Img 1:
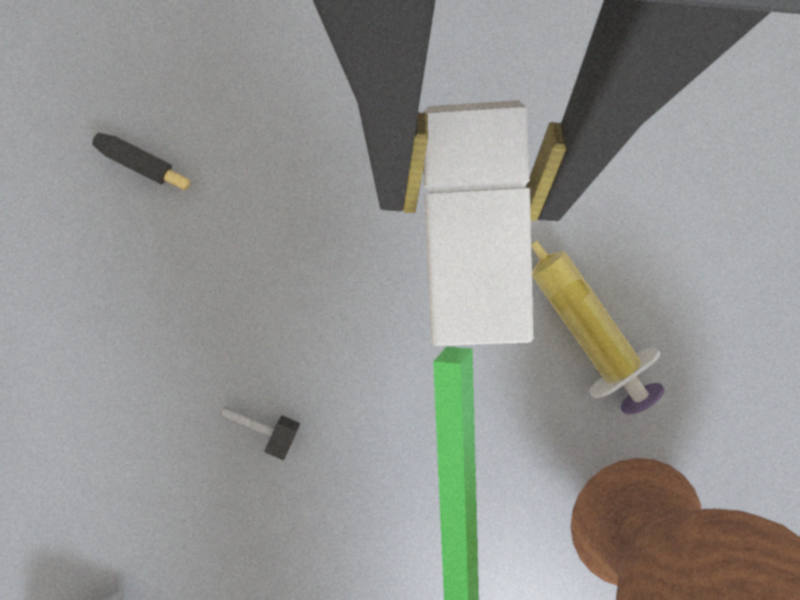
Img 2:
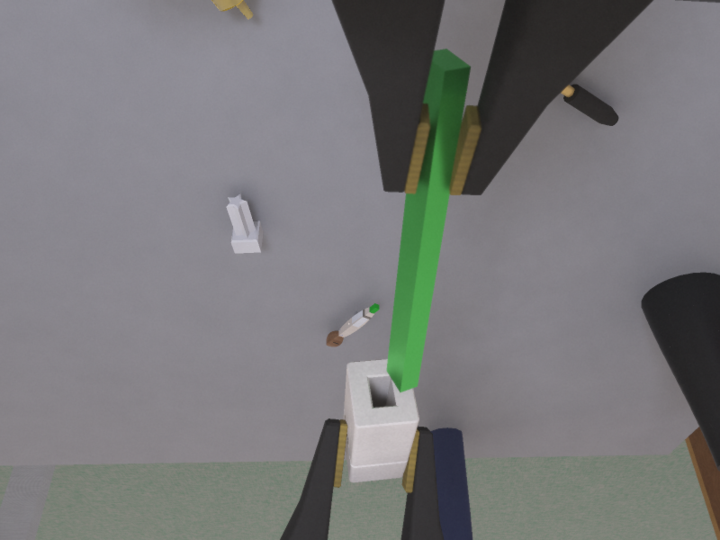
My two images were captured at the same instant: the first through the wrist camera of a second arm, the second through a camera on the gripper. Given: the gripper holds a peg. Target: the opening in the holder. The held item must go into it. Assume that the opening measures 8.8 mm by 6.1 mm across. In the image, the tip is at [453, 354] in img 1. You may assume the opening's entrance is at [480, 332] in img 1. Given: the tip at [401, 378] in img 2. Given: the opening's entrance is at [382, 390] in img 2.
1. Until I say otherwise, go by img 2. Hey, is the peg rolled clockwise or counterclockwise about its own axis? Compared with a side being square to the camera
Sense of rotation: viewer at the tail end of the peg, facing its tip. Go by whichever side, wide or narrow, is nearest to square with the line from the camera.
counterclockwise

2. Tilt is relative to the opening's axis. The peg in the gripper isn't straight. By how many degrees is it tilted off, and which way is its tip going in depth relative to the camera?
8°, tip toward the camera

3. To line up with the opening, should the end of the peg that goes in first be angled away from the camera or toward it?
away

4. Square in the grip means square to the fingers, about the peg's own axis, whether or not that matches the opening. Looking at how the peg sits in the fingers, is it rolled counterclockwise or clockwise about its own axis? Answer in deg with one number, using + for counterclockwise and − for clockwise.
24

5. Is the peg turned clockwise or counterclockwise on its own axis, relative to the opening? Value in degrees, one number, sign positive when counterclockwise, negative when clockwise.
17

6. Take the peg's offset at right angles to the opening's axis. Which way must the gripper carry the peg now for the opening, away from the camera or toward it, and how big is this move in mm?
Toward the camera, 2 mm.

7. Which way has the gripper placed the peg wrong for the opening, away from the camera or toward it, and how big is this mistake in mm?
Away from the camera, 2 mm.

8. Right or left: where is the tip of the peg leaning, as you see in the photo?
right

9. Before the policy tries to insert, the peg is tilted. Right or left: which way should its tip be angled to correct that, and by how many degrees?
Left, 2 degrees
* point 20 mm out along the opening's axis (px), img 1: [484, 440]
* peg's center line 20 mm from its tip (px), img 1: [456, 453]
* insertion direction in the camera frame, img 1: [-0.05, -0.99, -0.15]
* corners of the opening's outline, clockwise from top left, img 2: [368, 376], [391, 374], [396, 404], [373, 406]
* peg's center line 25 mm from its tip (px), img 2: [411, 311]
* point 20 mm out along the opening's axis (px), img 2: [389, 349]
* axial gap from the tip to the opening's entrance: 4 mm
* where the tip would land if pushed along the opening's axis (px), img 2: [400, 386]
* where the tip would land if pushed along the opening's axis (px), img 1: [452, 332]
